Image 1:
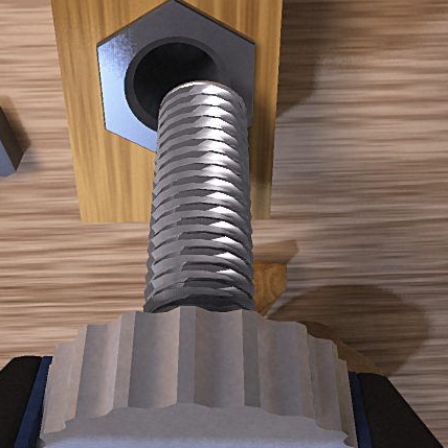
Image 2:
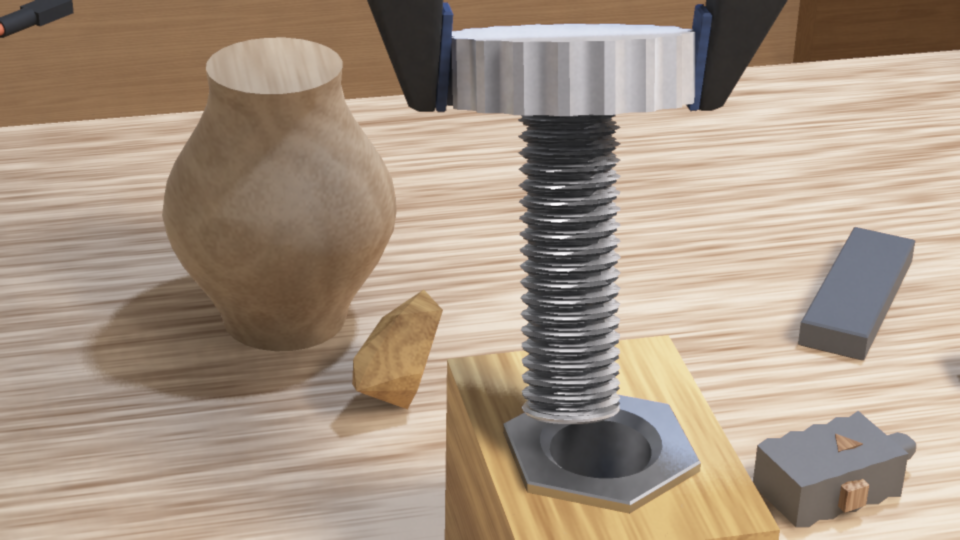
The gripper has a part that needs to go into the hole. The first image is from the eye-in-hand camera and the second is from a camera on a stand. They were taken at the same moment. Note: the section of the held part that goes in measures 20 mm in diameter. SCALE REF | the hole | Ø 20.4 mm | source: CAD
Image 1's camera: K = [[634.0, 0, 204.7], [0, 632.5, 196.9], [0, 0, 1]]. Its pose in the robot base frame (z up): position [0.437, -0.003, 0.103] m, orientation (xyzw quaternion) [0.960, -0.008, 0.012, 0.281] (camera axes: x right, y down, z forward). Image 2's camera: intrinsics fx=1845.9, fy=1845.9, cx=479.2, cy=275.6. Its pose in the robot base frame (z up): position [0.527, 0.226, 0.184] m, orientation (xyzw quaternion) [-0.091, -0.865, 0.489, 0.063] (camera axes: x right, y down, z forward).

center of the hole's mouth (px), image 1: (177, 88)
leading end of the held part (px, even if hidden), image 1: (202, 111)
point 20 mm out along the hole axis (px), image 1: (176, 127)
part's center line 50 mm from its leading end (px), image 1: (199, 312)
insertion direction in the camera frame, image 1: [-0.03, -0.54, 0.84]
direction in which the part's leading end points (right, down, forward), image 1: [0.01, -0.79, 0.61]
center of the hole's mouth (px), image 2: (601, 441)
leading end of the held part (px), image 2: (571, 411)
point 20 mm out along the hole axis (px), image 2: (606, 357)
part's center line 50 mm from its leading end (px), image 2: (569, 161)
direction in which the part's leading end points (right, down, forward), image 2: [0.02, 0.98, 0.20]
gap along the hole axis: 5.8 mm
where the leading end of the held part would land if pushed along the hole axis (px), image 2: (569, 435)
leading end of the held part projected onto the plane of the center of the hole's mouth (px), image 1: (202, 101)

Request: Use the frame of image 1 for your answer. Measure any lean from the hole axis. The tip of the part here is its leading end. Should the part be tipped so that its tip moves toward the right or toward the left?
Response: Its tip should move toward the left.

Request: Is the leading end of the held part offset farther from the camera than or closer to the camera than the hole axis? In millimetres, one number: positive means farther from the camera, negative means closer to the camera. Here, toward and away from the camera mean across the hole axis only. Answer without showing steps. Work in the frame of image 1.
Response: 3.2

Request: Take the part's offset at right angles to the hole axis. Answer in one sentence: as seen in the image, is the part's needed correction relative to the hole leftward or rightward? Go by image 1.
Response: Its needed correction is leftward.

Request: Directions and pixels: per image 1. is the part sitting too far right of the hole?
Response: yes

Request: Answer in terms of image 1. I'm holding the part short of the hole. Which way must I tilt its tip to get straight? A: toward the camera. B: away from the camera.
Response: B

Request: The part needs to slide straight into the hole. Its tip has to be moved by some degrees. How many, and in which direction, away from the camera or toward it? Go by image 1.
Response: 19 degrees, away from the camera.
